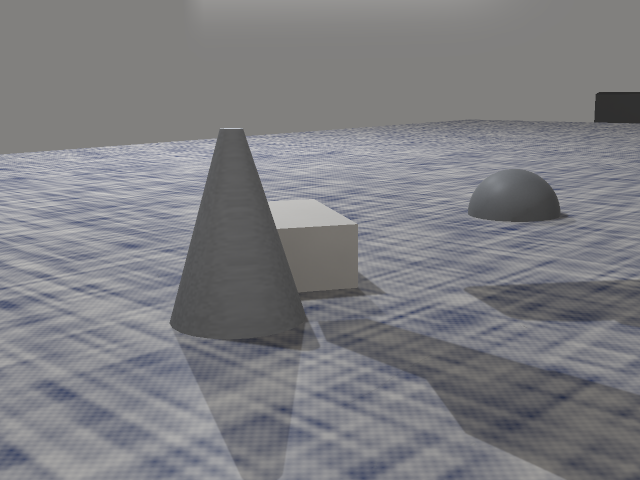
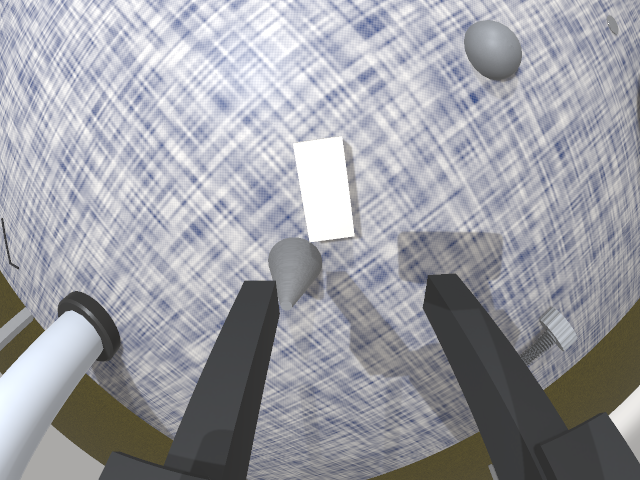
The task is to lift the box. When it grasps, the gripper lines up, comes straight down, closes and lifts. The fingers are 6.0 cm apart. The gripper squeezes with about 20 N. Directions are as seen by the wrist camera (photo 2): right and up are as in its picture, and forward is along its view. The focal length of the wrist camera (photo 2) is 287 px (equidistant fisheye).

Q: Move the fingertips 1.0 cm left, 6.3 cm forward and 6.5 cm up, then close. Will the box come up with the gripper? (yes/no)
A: yes

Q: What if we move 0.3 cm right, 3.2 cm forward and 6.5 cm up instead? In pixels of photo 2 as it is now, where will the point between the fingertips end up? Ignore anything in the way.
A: (350, 156)

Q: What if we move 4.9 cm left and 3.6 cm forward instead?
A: (252, 280)

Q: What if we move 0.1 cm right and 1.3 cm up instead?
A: (355, 260)

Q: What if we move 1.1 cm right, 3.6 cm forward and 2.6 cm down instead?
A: (364, 326)
